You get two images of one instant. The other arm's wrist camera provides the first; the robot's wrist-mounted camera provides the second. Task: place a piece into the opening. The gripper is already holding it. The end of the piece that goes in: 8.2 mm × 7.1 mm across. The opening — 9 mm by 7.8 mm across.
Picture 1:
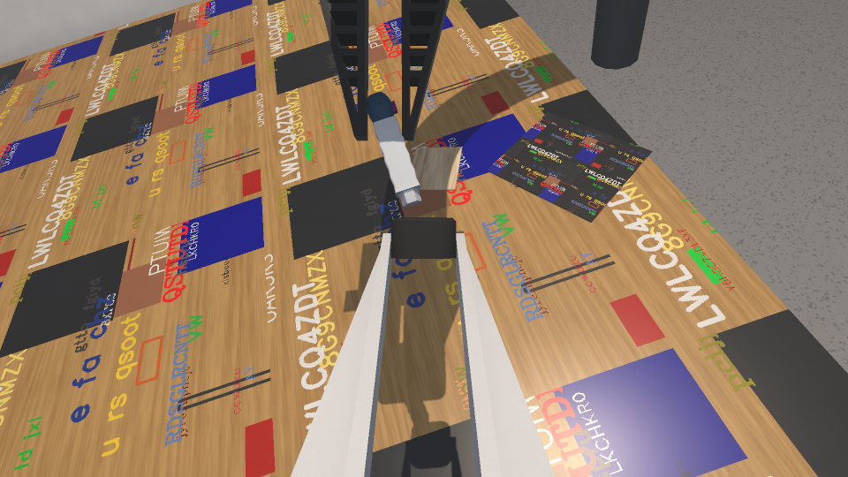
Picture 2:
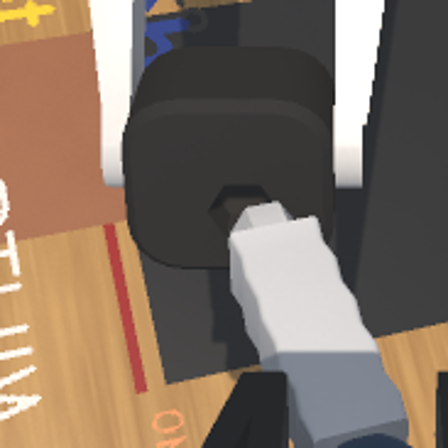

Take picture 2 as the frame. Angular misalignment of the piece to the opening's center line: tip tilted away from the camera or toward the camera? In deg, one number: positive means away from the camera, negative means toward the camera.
-5
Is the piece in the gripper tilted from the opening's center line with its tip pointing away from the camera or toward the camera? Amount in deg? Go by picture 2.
5° toward
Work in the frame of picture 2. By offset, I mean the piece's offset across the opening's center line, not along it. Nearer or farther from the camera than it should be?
nearer
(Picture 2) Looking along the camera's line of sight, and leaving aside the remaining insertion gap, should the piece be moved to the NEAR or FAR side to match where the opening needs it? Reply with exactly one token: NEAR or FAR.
FAR
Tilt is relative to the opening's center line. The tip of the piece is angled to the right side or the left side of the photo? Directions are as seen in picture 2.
It is angled to the left side.
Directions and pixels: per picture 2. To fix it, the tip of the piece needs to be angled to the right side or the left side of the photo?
It needs to be angled to the right side.
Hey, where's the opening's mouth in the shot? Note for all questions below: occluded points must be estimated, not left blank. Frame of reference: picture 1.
[419, 219]
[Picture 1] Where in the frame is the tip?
[412, 203]
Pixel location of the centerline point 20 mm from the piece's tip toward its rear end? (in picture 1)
[397, 159]
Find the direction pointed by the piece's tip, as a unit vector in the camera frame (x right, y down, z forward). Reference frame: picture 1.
[0.32, 0.94, -0.14]
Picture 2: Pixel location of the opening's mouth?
[243, 212]
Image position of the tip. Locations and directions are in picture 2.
[262, 226]
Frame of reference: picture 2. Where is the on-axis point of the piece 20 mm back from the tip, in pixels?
[310, 340]
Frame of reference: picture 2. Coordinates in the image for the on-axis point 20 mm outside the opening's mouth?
[229, 308]
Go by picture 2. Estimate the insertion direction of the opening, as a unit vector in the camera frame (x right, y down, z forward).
[0.00, -0.43, 0.90]
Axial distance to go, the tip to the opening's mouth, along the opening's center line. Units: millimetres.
6.3 mm
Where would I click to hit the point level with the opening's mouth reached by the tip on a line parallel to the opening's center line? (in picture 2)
[265, 198]
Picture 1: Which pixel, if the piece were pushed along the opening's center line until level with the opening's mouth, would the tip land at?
[412, 219]
